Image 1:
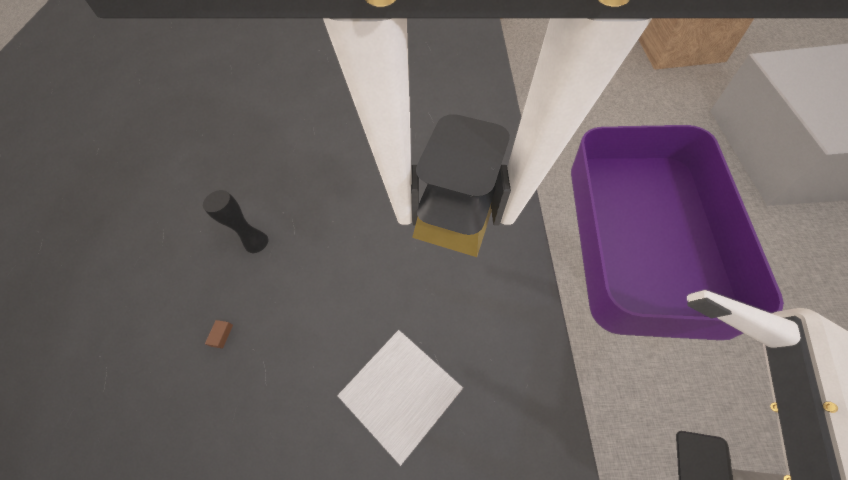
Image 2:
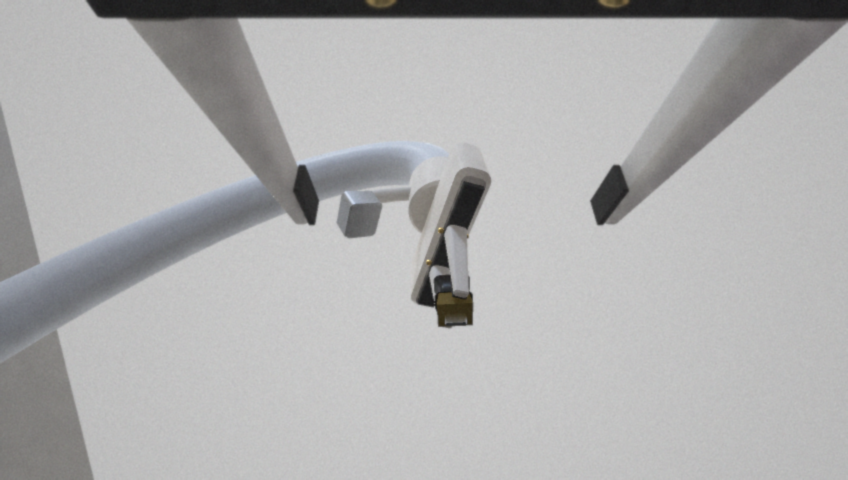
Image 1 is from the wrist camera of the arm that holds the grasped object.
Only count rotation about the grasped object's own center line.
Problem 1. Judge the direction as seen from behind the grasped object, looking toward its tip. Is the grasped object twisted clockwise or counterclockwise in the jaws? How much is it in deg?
clockwise, 19.6°
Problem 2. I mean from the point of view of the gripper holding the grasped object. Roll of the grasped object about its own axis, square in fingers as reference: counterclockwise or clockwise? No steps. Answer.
clockwise
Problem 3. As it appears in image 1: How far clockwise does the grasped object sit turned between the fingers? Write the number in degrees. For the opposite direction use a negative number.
+19.6
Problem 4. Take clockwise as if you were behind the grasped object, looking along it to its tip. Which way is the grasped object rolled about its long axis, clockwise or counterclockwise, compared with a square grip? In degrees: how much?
clockwise, 19.6°
